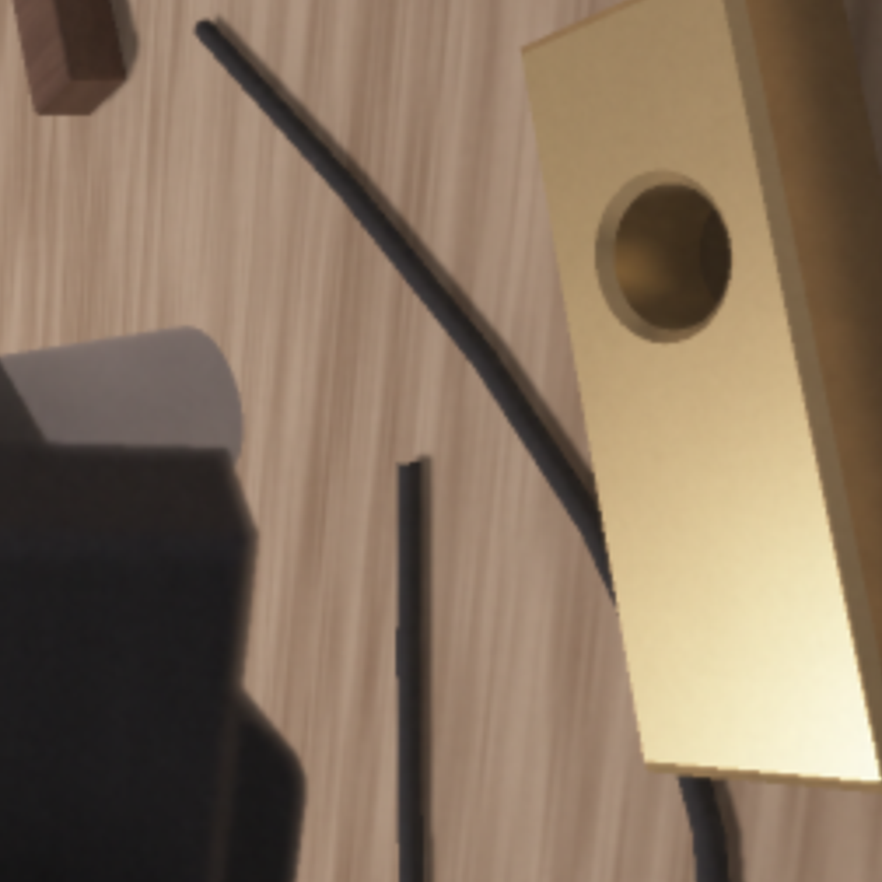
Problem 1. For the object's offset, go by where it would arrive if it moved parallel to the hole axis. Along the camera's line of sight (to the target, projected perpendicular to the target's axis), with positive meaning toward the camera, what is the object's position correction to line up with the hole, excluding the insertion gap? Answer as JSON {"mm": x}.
{"mm": -5.2}
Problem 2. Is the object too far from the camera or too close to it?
Too close to the camera, by 5.2 mm.
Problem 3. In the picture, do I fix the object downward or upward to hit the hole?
Fix it upward in the picture.
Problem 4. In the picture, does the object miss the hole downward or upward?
It misses downward in the picture.
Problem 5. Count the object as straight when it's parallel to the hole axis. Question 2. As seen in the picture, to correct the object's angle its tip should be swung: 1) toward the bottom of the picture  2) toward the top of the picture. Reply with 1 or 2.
1
